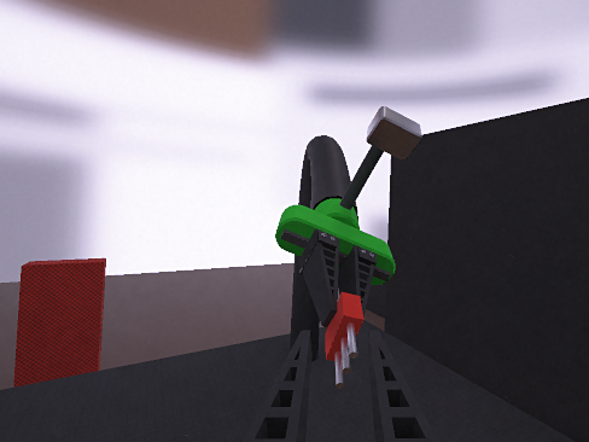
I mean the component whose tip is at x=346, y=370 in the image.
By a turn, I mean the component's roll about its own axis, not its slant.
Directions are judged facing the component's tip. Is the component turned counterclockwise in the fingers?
Yes
